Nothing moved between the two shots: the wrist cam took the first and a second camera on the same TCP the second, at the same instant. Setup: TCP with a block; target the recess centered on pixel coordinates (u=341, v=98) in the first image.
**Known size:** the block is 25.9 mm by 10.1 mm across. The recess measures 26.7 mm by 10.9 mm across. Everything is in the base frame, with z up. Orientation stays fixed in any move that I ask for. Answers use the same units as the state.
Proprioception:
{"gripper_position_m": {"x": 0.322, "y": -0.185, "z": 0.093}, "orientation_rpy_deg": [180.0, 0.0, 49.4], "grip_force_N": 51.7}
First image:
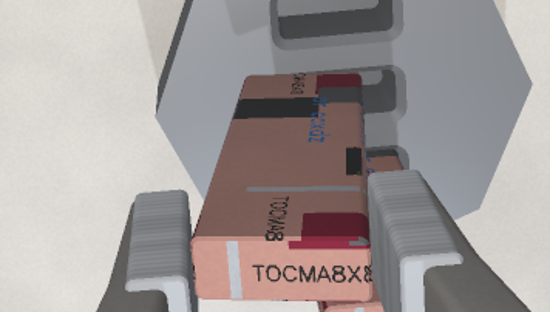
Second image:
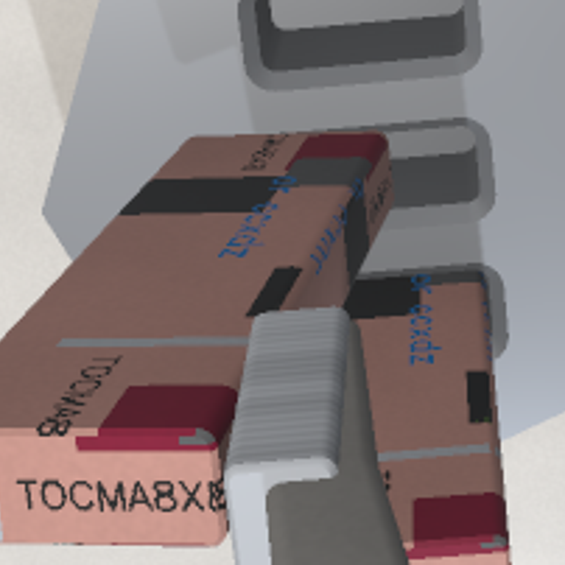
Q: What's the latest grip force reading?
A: 51.7 N
